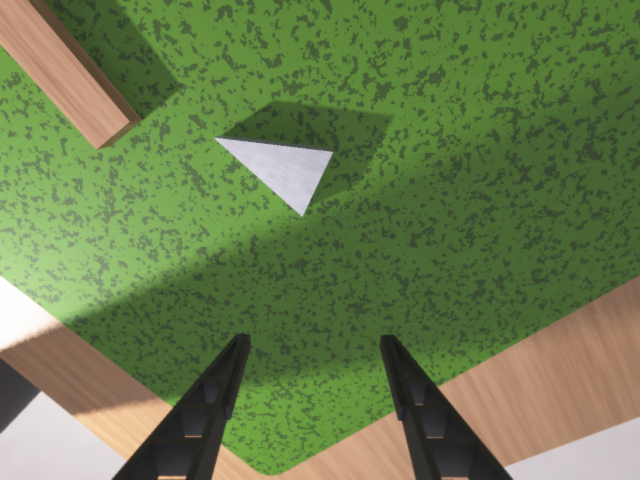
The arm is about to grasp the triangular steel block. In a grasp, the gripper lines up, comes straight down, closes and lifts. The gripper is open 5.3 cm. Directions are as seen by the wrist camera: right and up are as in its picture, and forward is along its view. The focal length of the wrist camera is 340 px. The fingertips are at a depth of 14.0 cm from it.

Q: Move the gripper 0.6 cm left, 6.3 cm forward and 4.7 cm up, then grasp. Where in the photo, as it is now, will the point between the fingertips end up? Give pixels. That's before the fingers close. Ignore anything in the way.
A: [307, 229]

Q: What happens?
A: The fingers miss it, and close on air.
